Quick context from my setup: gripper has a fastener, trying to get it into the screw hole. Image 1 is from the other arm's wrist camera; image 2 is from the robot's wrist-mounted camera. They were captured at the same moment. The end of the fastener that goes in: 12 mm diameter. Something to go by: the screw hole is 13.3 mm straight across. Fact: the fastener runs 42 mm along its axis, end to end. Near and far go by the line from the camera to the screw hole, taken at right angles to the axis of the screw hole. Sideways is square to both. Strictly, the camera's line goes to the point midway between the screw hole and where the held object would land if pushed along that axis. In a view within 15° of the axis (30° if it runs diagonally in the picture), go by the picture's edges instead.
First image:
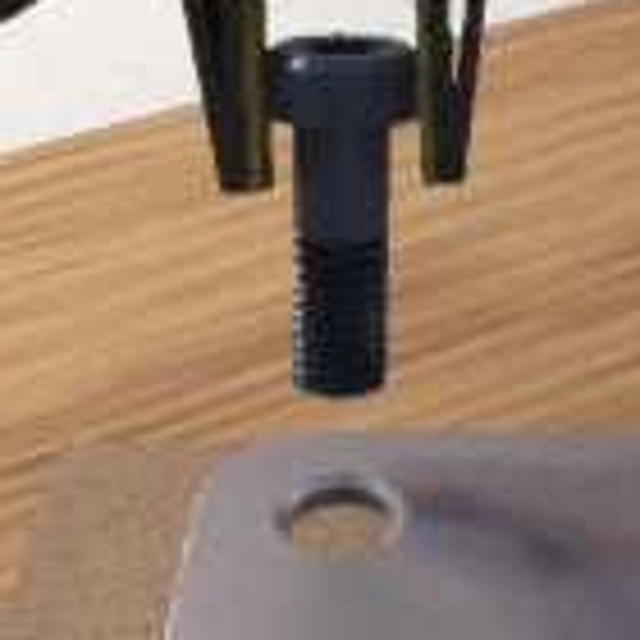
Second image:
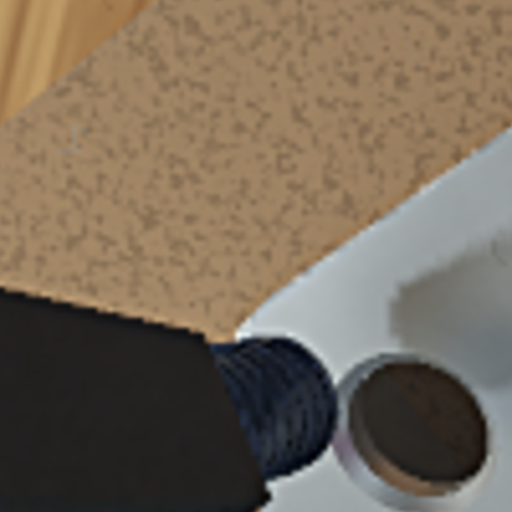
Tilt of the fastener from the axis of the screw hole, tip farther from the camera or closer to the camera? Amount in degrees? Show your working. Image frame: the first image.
If it were straight, the fastener would be seen about 55° from end-on
It's seen about 68° from end-on
Its tail end leans 68 - 55 = 13° farther from the camera, so its tip points closer to the camera
Final answer: Closer, 13°

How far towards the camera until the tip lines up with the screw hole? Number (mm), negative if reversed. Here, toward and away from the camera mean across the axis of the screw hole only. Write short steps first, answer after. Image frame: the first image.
The first image: tip at (339, 382), screw hole at (340, 512)
The second image: tip at (278, 403), screw hole at (412, 435)
Let g be the gap along the axis, d the offset away from the first image's camera, and s the offset to the right in the first image
s ≈ 0.8 mm
In the first image it looks 15.6 mm out along the axis: 0.78 g + 0.63 d = 15.6
In the second image it looks -9.5 mm across the axis (right is positive): -1.0 d + 0.08 s = -9.5
Solving: g = 12.3 mm, d = 9.6 mm
Final answer: 9.6

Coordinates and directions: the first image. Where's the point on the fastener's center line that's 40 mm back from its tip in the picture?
(342, 64)

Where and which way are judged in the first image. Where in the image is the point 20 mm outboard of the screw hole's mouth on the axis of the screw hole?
(332, 376)

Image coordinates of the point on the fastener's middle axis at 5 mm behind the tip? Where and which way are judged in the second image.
(243, 413)

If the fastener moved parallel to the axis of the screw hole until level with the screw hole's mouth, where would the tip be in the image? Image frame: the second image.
(342, 350)

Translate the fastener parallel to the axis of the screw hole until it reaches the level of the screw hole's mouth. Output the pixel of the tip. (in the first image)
(344, 463)
